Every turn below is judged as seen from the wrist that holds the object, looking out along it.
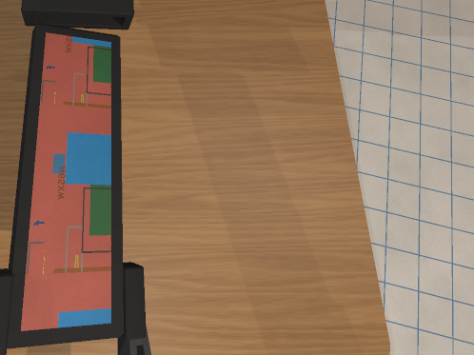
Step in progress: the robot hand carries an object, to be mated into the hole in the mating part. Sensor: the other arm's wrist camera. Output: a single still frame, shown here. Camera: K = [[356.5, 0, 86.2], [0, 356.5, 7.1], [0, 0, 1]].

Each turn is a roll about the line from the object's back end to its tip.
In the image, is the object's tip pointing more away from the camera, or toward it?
Away
